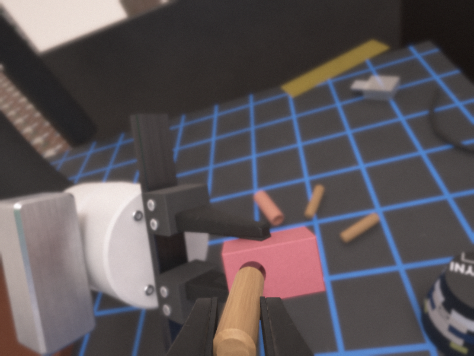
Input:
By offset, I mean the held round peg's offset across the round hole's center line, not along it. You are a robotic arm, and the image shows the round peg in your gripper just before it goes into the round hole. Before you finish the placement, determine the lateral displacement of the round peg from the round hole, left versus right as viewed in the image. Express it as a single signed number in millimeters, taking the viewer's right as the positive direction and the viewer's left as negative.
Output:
-1 mm
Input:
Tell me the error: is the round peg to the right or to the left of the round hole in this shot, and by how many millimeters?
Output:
To the left, 1 millimeter
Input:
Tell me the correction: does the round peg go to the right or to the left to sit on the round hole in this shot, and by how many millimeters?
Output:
To the right, 1 millimeter
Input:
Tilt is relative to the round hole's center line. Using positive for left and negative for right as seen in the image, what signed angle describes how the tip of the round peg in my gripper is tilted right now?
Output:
-8°
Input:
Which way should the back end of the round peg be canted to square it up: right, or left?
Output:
It should be canted right.
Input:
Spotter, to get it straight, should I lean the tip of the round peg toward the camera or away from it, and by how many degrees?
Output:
Away from the camera, 2°
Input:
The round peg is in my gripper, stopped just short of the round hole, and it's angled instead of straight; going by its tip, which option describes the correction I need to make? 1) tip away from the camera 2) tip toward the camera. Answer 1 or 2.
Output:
1
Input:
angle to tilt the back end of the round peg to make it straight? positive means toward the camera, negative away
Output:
+2°
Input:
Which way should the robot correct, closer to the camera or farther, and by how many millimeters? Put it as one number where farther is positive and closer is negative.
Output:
+1 mm
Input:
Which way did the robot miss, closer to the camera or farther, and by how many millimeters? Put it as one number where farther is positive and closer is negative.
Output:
-1 mm
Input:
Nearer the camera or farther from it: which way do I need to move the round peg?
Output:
Farther from it.
